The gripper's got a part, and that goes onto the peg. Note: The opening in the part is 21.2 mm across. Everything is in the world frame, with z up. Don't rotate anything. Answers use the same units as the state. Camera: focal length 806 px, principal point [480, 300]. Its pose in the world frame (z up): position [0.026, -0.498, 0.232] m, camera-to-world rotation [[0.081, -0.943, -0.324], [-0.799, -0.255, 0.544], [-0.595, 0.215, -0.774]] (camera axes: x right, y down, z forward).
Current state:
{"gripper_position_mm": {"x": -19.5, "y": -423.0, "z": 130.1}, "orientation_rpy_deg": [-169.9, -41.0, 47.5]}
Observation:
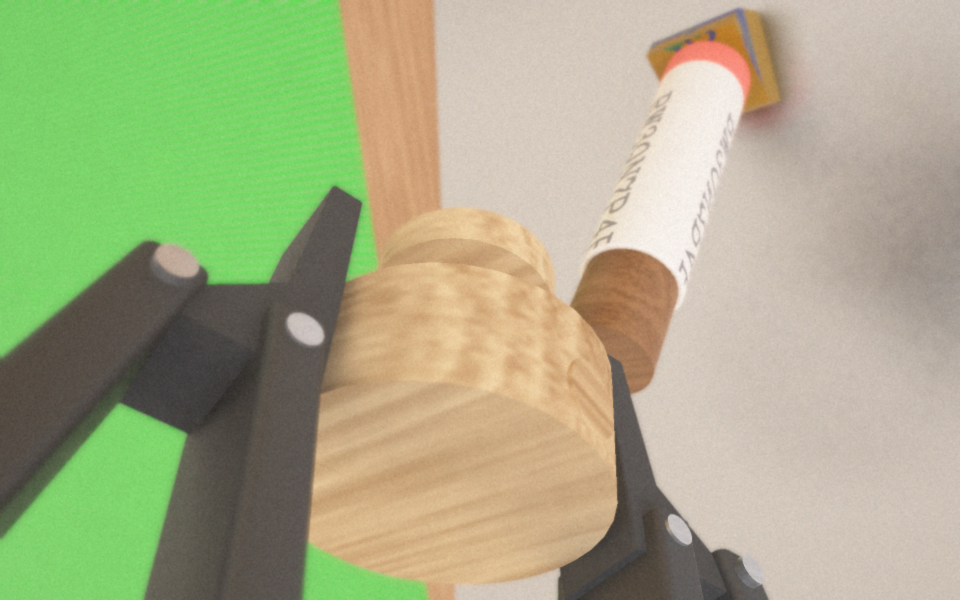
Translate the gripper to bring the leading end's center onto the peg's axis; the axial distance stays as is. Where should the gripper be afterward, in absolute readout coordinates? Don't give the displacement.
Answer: {"x": -38.4, "y": -442.4, "z": 114.6}
